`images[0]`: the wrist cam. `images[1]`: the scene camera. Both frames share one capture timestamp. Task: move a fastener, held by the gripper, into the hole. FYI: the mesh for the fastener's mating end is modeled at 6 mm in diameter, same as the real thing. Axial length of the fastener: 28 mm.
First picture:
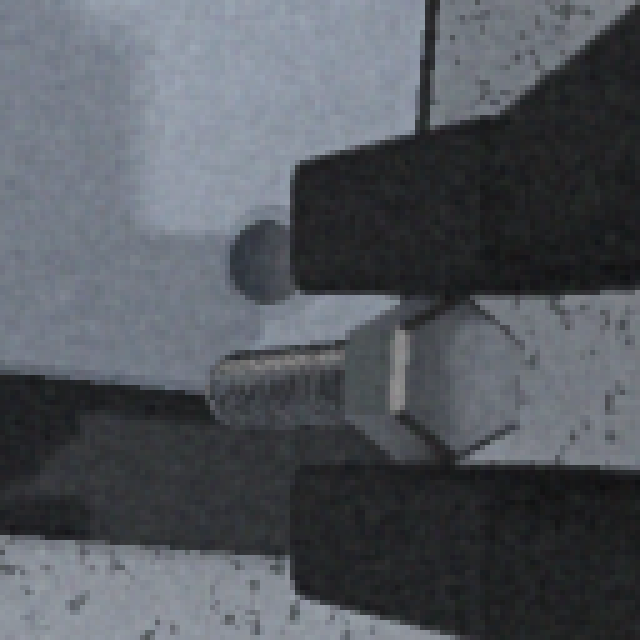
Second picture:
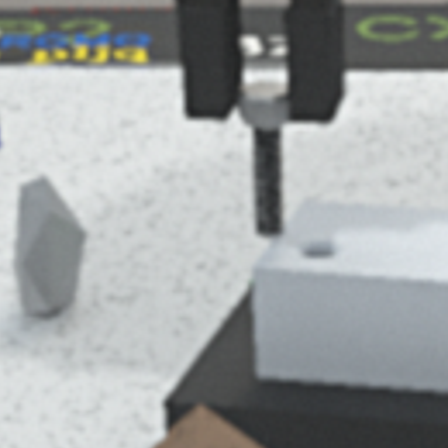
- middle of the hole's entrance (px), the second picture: [319, 249]
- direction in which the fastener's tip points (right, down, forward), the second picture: [-0.05, 0.84, 0.54]
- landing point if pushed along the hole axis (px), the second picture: [270, 240]
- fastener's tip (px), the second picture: [269, 232]

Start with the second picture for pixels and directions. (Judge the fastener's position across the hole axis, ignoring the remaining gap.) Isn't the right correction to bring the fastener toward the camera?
Yes

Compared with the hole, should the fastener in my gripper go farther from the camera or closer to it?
It should go closer to the camera.

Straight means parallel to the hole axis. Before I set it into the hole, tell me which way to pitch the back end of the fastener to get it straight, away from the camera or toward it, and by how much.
Away from the camera by 3°

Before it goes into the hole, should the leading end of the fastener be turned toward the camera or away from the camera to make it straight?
toward
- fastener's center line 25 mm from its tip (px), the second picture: [266, 105]
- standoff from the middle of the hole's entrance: 1.7 mm
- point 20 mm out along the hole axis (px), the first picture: [410, 243]
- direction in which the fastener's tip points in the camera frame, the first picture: [-0.32, 0.04, 0.95]
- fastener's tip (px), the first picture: [238, 389]
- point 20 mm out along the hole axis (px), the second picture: [314, 146]
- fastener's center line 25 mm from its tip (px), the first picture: [430, 379]
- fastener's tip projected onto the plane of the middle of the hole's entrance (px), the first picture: [229, 389]
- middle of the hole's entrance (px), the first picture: [274, 261]

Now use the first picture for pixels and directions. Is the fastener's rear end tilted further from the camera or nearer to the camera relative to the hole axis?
further
